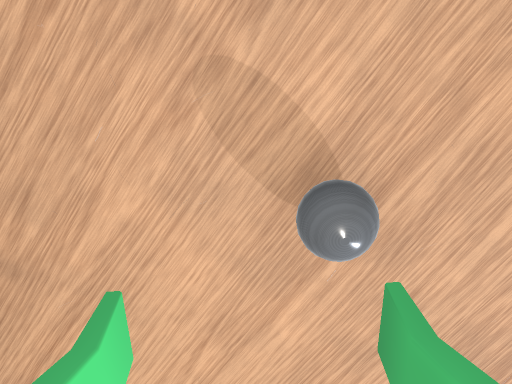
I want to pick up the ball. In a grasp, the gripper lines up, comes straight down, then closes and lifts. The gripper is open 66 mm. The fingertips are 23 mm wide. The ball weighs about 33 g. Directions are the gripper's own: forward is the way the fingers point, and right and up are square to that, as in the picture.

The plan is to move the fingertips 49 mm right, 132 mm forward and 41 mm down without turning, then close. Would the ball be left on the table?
No
